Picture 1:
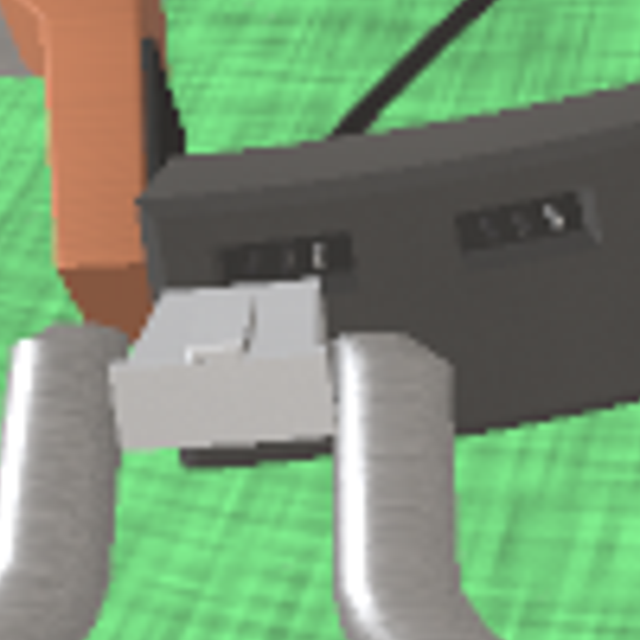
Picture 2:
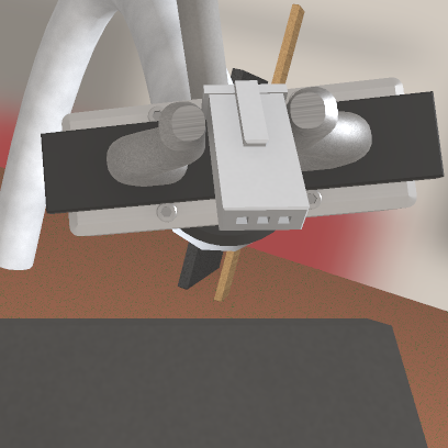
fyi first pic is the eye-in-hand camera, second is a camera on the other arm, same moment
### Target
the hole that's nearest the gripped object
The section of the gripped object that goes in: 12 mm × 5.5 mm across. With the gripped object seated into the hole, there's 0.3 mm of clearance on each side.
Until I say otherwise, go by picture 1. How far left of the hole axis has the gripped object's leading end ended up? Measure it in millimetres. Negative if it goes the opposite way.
2
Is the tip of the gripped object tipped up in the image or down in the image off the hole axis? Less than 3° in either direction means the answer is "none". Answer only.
none
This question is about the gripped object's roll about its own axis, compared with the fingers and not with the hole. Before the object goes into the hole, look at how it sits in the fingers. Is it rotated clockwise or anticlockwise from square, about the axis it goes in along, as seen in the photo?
It's rotated anticlockwise from square.
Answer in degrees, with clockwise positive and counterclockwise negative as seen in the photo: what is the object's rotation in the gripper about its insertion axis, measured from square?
-7°
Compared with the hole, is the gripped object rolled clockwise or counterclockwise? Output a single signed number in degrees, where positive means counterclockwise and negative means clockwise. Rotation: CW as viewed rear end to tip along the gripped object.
-1
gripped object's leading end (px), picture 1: (246,316)
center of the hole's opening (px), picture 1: (283,270)
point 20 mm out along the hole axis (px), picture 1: (275,320)
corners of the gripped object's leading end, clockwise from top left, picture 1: (164,290), (318,277), (328,339), (173,352)
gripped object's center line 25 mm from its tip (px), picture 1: (223,403)
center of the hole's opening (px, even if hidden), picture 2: (265,341)
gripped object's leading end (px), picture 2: (263,220)
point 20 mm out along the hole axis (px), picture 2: (245,211)
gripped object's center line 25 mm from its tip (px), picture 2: (242,99)
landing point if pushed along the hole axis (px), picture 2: (284,340)
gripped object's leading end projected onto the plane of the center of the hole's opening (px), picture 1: (257,271)
